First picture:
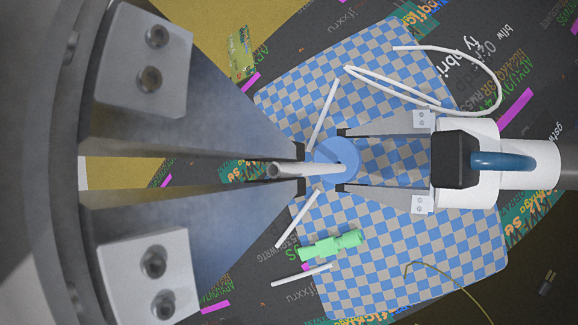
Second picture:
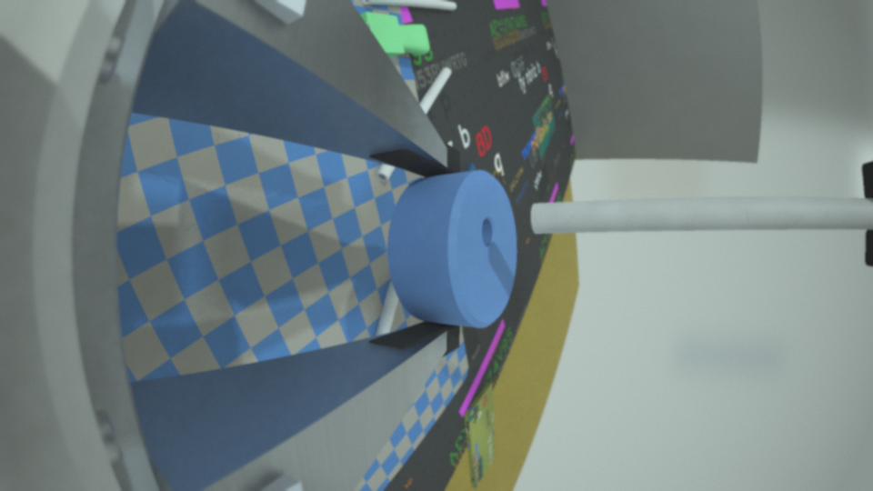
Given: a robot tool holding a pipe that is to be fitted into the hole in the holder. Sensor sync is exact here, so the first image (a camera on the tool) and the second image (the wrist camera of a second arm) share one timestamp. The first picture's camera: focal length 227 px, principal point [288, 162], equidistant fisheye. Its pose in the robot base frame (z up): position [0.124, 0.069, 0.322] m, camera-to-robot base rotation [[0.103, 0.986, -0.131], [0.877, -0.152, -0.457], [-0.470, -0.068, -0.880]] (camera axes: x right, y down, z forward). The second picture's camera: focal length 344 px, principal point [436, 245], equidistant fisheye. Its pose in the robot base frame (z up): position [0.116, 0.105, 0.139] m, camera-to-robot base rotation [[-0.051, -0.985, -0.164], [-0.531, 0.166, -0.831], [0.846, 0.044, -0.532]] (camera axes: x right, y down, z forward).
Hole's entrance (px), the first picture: [337, 164]
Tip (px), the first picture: [342, 168]
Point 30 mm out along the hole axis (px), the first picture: [328, 164]
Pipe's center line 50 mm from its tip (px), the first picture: [325, 168]
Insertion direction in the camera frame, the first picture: [0.47, 0.02, 0.88]
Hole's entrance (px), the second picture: [488, 232]
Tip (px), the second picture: [535, 218]
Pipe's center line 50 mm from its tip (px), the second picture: [725, 213]
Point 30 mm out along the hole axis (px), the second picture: [585, 230]
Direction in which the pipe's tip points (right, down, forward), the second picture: [-0.84, 0.01, 0.54]
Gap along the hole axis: 18.0 mm
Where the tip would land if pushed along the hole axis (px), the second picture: [474, 221]
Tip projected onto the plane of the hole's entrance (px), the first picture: [346, 167]
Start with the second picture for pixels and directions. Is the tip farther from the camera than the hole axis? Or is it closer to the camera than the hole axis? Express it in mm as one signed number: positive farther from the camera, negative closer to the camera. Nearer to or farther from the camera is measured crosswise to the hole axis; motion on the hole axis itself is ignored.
-9.9
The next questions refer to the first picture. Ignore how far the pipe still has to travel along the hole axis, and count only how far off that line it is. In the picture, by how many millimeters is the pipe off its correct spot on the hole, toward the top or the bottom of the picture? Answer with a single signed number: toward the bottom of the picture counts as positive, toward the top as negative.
+3.1 mm
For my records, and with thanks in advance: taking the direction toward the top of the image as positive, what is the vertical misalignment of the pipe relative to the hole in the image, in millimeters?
-3.1 mm
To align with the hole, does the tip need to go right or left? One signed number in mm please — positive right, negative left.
-10.0
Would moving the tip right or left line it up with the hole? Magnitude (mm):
Left, 10.0 mm
